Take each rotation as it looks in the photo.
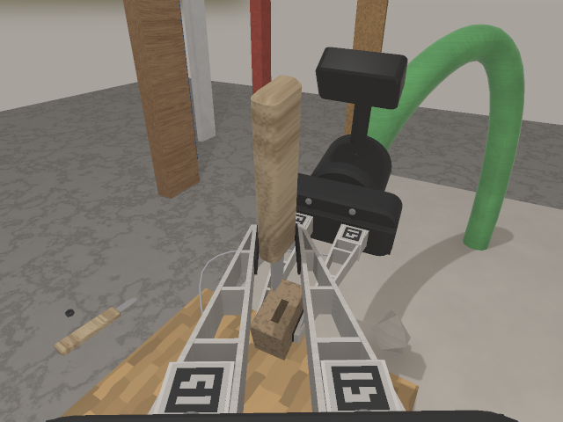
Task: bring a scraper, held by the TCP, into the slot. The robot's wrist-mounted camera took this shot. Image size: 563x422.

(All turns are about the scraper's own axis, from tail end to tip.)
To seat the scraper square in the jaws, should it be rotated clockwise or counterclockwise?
Counterclockwise
